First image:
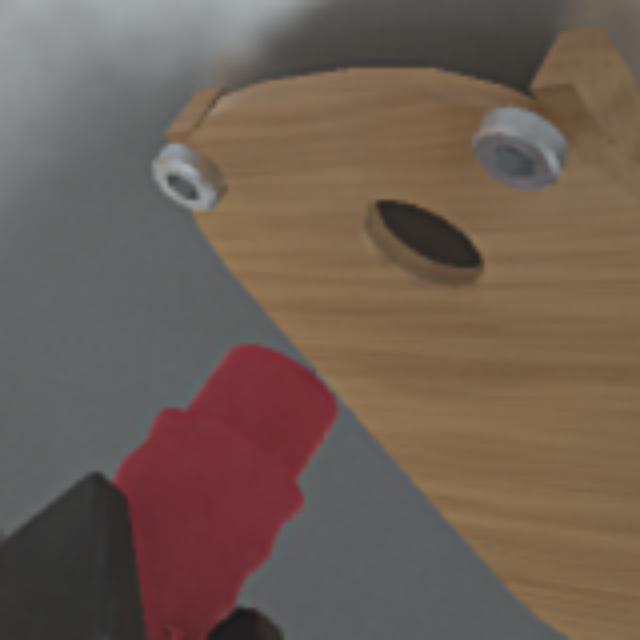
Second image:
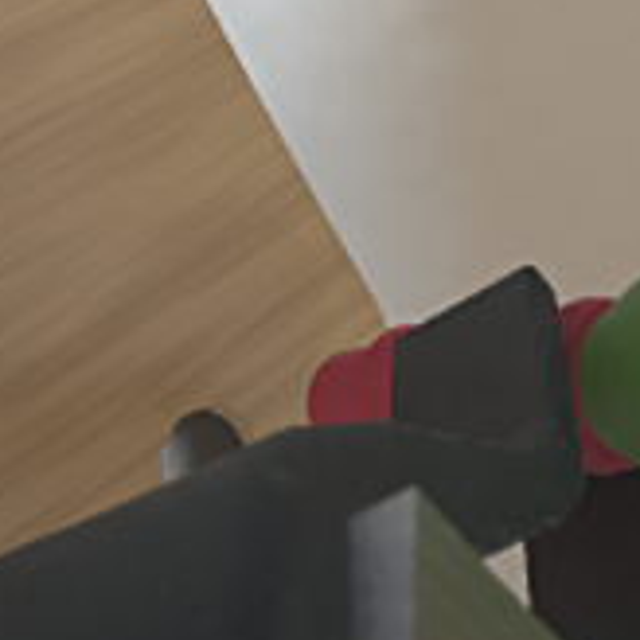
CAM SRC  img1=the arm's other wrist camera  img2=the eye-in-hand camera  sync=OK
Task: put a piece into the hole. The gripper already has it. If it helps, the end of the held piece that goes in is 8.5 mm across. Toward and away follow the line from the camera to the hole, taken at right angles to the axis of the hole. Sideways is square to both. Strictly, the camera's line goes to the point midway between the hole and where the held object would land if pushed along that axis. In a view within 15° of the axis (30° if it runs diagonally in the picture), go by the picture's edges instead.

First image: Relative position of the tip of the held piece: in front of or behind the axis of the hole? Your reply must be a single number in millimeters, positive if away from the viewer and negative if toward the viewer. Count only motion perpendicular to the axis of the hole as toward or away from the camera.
5.3

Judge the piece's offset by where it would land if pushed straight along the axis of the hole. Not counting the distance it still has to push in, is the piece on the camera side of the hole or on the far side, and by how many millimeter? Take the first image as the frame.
On the far side, 5.3 mm.

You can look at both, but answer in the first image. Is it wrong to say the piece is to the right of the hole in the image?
Yes

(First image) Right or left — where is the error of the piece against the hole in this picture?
Left

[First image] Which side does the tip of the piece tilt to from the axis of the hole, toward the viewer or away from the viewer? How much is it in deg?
0 degrees

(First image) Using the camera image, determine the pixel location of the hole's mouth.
(420, 248)

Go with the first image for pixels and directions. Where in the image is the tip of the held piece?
(283, 382)

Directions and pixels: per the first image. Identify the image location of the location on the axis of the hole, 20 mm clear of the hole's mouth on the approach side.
(261, 496)

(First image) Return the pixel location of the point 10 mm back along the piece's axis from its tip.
(199, 503)

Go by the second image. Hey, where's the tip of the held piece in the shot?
(352, 407)

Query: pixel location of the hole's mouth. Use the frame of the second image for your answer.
(215, 464)

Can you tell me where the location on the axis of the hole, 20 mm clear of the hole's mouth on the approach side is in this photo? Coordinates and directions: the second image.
(395, 463)

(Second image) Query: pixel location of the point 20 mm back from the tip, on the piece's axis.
(565, 389)

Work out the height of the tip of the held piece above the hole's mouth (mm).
10.8 mm

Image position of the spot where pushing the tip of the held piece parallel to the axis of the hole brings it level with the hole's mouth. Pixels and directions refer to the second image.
(260, 411)

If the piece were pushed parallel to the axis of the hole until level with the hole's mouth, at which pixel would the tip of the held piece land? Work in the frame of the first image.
(364, 260)

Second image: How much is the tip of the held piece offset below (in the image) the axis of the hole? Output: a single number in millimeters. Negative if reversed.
-4.1

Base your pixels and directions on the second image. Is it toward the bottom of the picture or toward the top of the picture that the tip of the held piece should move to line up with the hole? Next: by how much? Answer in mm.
down, 4.1 mm
